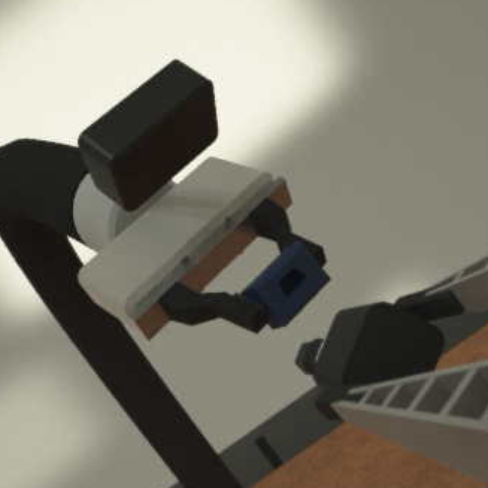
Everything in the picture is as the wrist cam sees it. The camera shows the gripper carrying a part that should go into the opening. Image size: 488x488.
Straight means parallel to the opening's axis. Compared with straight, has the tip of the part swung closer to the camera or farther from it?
farther
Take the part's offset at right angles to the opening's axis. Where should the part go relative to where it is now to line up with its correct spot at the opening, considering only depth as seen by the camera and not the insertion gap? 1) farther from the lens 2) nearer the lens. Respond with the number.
1
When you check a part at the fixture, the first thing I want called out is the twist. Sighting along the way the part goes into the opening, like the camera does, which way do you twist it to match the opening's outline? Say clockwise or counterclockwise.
clockwise
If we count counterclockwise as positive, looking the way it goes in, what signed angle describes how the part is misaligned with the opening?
23°
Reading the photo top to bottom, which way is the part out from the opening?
Toward the bottom
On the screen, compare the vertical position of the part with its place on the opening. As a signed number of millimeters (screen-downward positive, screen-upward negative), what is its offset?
+34.5 mm
